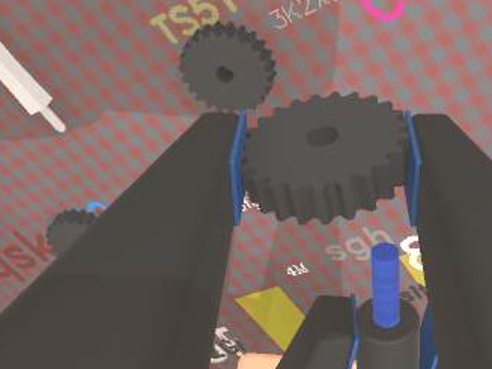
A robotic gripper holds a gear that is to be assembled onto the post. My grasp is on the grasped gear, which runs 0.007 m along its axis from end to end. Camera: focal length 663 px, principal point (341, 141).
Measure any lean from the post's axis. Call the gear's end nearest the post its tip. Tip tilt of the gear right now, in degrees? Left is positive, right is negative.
-6°
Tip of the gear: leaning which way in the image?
Right
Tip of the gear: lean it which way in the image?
Left
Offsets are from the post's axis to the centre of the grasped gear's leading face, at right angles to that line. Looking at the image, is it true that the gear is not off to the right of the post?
Yes
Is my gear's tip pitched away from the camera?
Yes.
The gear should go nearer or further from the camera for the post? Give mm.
Nearer, 3.2 mm.
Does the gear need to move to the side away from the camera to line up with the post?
No
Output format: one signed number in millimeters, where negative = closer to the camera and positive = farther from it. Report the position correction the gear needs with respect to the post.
-3.2
